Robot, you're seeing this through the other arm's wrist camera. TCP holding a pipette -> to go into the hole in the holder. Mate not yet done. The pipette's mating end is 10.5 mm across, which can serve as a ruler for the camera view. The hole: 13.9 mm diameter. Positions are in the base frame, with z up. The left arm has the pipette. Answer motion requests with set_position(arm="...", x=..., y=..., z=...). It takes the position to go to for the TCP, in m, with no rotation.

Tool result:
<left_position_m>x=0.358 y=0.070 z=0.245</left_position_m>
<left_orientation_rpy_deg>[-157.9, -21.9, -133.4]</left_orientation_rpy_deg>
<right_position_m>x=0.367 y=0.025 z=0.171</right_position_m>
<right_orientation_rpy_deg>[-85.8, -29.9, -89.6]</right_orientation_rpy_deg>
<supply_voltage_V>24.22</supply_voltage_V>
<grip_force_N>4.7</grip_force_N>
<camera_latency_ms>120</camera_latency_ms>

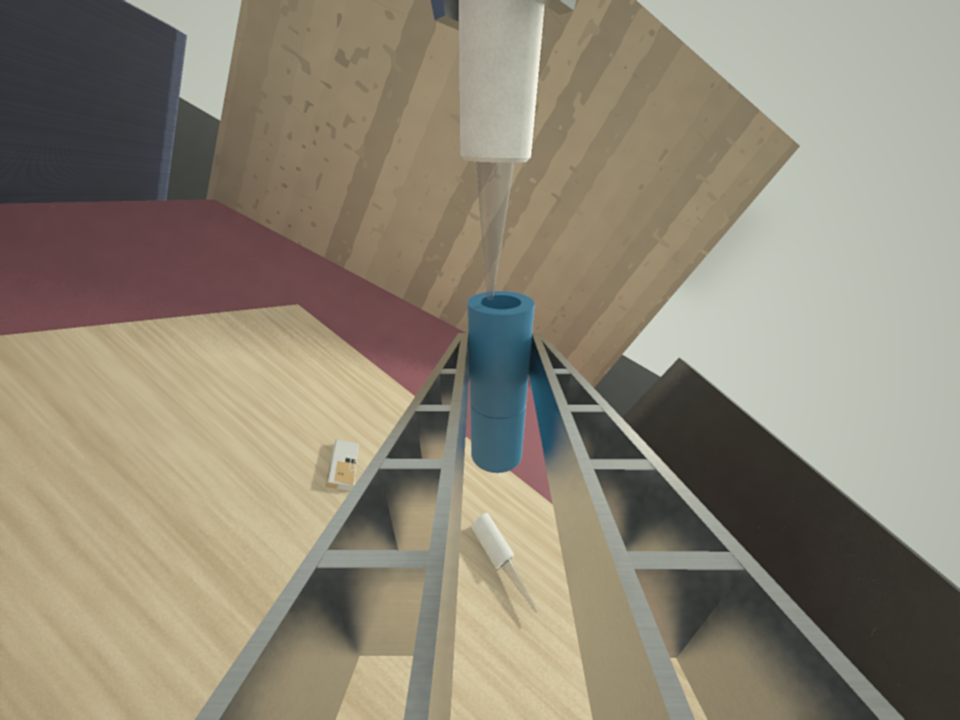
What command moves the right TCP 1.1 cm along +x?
set_position(arm="right", x=0.378, y=0.025, z=0.171)
